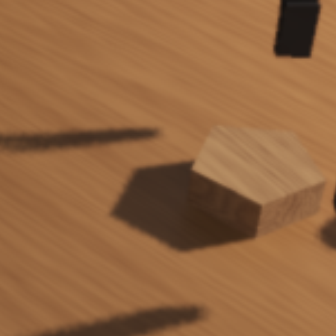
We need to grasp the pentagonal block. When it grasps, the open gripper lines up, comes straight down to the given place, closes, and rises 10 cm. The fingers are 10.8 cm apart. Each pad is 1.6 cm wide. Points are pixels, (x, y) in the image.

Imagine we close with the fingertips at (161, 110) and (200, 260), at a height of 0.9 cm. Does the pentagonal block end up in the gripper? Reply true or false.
false
